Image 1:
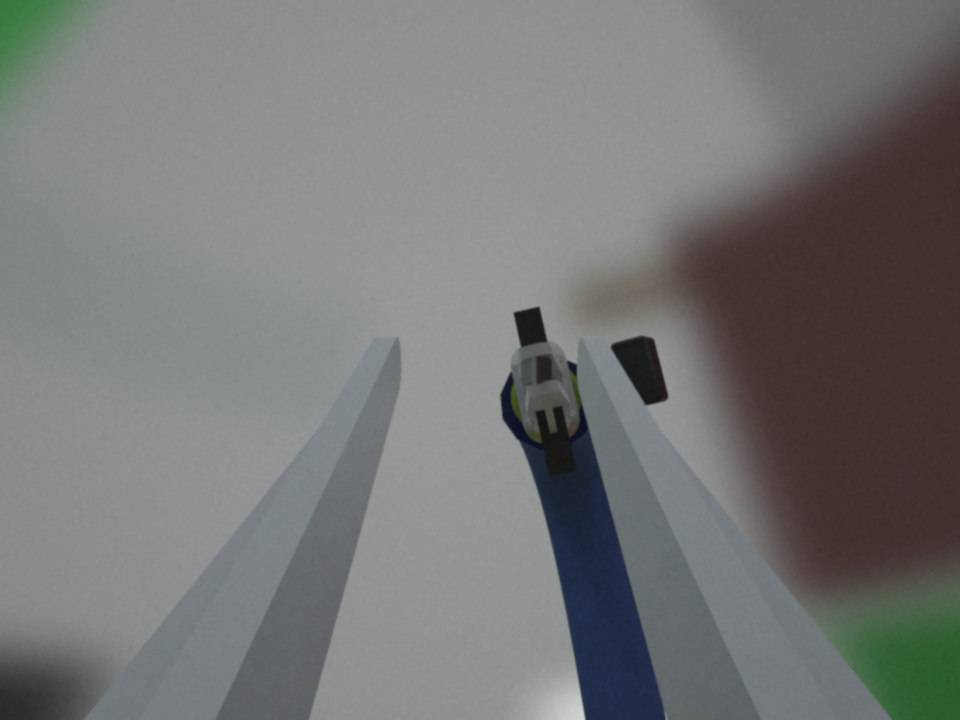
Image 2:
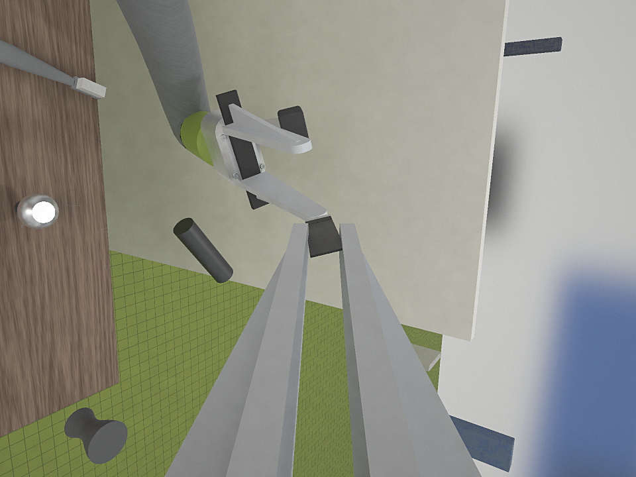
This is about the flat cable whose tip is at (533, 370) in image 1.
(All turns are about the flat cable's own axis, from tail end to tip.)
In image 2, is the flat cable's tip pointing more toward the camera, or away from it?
Away

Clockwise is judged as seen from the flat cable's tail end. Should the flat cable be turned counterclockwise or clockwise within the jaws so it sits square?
Clockwise

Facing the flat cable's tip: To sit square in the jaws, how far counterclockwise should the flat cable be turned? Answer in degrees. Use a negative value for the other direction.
13
